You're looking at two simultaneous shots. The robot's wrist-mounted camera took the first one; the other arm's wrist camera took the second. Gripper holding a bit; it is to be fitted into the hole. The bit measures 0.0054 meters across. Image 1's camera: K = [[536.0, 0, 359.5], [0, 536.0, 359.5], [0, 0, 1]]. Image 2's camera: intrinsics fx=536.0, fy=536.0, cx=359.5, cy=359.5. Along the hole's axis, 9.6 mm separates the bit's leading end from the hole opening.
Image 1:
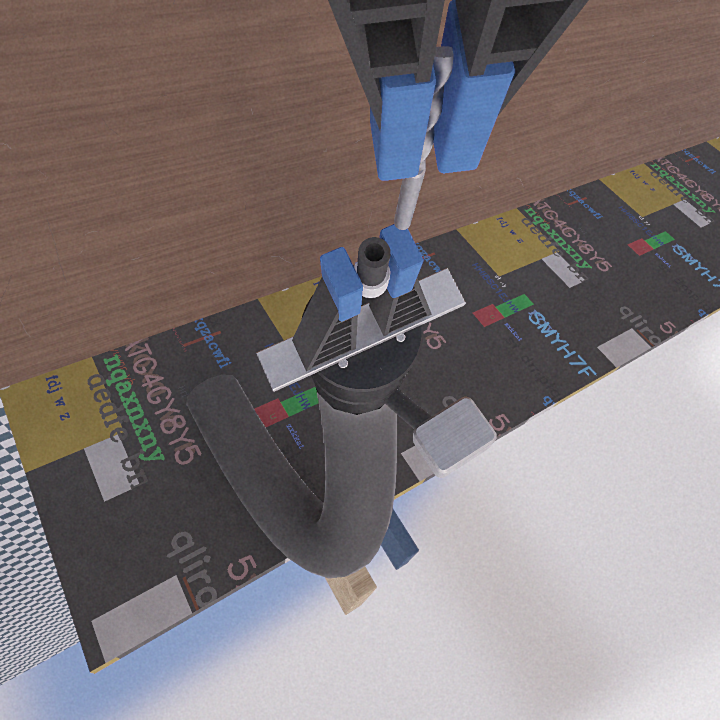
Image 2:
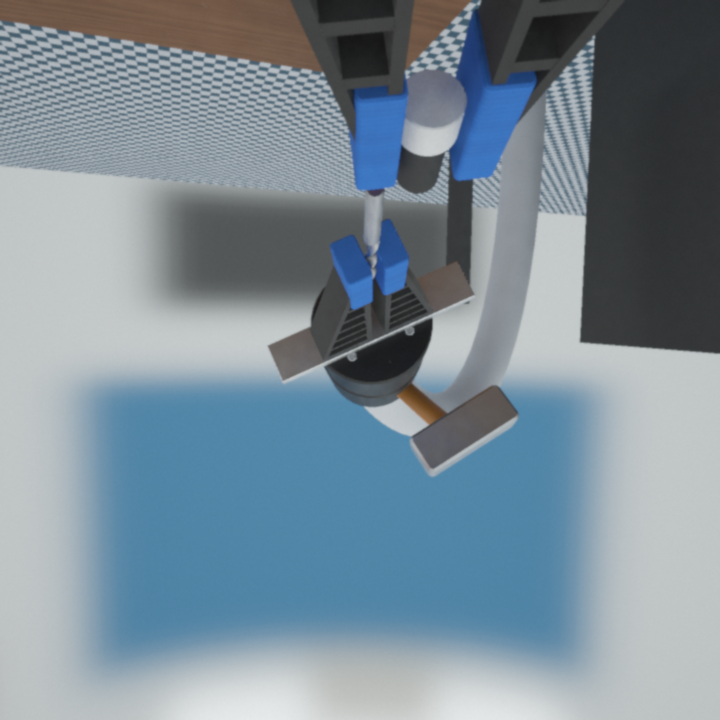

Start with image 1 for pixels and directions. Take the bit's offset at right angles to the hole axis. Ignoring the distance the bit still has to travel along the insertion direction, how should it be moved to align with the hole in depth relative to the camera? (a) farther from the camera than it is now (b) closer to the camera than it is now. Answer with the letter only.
b
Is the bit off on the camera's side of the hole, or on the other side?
the other side
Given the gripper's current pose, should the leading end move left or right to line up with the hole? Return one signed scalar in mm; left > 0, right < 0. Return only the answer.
+7
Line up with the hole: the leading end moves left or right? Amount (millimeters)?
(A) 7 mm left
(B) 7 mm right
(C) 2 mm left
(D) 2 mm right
A
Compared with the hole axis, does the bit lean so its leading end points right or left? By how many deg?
0°
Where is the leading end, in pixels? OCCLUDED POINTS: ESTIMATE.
x=402, y=222
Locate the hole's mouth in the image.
x=374, y=252
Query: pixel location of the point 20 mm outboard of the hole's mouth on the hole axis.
x=378, y=226
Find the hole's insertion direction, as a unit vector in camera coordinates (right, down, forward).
[-0.03, 0.18, 0.98]
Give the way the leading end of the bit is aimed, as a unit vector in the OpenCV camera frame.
[-0.03, 0.18, 0.98]
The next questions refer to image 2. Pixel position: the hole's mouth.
x=416, y=174
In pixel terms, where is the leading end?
x=375, y=189
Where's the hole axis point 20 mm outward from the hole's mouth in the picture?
x=409, y=210
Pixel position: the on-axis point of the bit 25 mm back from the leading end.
x=372, y=228
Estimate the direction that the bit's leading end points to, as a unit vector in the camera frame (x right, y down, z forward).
[0.01, -0.19, -0.98]
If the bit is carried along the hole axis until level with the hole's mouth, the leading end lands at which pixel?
x=376, y=170
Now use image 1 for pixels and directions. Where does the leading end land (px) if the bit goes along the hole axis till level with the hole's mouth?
x=399, y=235
